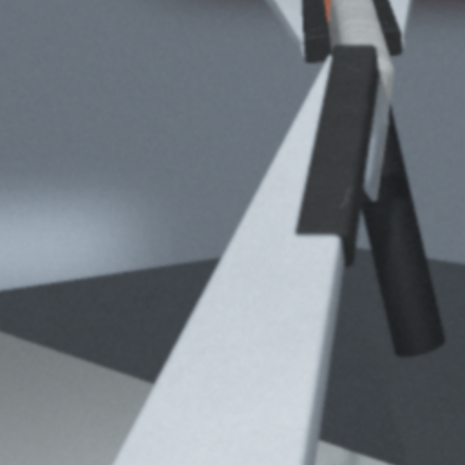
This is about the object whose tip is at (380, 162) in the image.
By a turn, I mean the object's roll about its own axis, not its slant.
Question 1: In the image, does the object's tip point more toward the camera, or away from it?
toward
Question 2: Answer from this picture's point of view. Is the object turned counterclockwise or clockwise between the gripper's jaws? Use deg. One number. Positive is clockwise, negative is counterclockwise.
11
